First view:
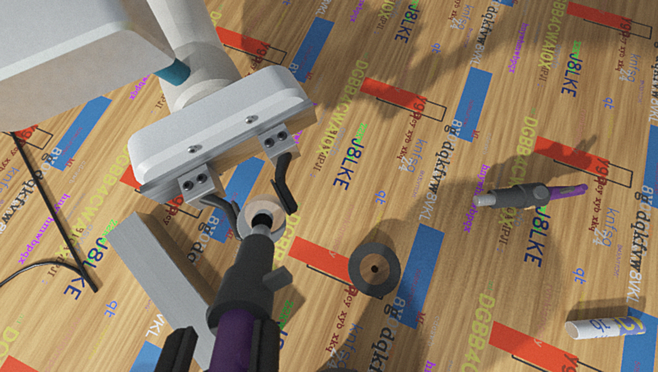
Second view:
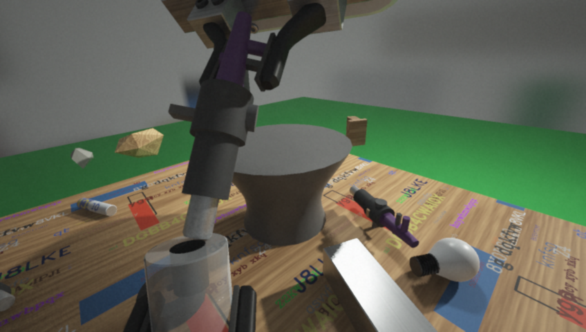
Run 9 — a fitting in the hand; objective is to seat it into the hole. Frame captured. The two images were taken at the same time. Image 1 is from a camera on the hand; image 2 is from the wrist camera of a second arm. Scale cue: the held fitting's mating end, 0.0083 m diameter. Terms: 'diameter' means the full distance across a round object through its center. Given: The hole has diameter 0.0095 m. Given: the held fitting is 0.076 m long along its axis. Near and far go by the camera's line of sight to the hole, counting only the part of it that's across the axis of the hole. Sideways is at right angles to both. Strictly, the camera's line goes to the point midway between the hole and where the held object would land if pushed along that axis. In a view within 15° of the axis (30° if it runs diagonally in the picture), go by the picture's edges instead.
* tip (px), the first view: [261, 231]
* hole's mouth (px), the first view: [261, 223]
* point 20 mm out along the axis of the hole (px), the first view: [258, 234]
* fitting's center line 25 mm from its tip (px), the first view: [252, 270]
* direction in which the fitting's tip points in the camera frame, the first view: [-0.08, -0.39, 0.92]
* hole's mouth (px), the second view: [187, 246]
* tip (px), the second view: [196, 237]
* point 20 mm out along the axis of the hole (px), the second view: [181, 175]
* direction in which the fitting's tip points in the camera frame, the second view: [-0.14, 0.97, -0.22]
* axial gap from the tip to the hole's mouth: 1.4 mm
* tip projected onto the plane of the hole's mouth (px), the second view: [197, 241]
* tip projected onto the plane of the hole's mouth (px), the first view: [261, 230]
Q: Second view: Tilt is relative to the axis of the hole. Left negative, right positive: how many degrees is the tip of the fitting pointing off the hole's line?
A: -18°
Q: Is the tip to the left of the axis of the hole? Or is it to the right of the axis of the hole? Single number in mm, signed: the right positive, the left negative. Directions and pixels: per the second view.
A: 2.5
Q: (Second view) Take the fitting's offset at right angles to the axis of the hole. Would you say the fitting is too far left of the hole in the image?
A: No
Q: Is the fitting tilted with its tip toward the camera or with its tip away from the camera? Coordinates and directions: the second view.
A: It's tilted 10° with its tip toward the camera.
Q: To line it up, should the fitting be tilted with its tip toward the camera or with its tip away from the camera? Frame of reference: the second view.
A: Tilt it 10° with its tip away from the camera.
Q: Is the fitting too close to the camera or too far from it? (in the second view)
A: Too far
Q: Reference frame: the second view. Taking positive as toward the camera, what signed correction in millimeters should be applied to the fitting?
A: +2.1 mm
